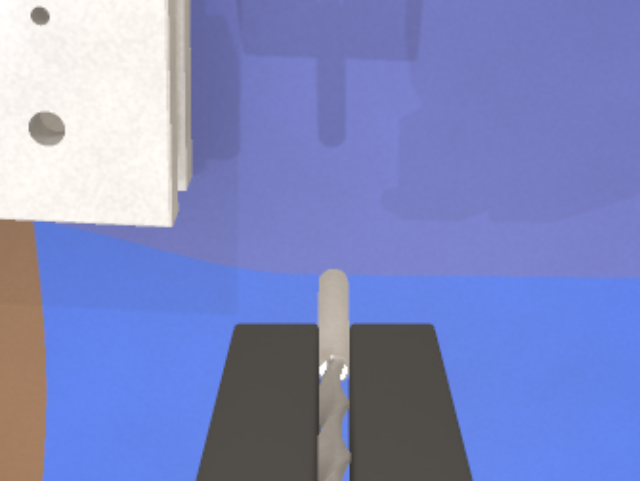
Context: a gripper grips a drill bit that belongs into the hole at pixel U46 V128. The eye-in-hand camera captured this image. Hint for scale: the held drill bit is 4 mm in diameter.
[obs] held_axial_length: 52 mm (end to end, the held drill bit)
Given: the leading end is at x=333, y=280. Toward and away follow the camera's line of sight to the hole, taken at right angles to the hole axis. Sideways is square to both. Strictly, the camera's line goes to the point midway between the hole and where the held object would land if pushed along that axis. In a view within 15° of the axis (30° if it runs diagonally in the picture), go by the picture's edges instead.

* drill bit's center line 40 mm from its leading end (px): x=333, y=454
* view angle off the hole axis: 26 deg
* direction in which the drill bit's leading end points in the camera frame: [0.00, -0.37, 0.93]
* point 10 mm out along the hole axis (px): x=25, y=156
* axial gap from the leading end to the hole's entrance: 0.2 mm
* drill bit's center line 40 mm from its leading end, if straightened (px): x=319, y=456
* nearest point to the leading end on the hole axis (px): x=46, y=129
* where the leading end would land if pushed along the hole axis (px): x=333, y=279
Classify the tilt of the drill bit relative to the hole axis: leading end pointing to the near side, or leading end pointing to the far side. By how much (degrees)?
far side, 1 deg
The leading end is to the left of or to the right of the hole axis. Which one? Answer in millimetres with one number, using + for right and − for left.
43.0
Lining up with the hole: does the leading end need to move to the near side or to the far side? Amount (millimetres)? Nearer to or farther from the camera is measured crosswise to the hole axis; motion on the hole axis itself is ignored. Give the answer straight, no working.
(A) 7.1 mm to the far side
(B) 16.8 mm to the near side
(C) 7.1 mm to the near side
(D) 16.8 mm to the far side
C
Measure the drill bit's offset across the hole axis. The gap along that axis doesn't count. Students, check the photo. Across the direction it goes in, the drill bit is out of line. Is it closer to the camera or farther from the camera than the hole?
Farther
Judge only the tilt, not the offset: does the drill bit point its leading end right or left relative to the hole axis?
left
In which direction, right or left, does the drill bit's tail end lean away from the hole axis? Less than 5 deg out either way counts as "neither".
neither
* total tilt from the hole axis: 2 deg
